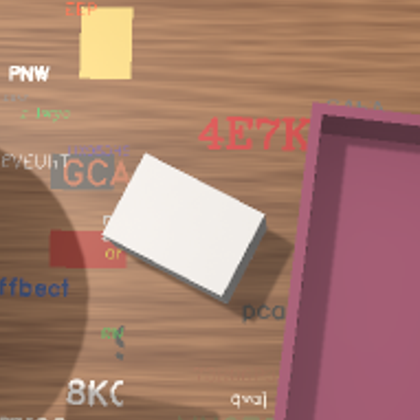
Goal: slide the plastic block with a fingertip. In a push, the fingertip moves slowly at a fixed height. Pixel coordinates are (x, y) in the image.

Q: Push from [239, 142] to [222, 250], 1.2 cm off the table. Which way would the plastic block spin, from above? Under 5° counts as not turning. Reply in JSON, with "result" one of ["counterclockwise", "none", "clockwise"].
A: {"result": "clockwise"}
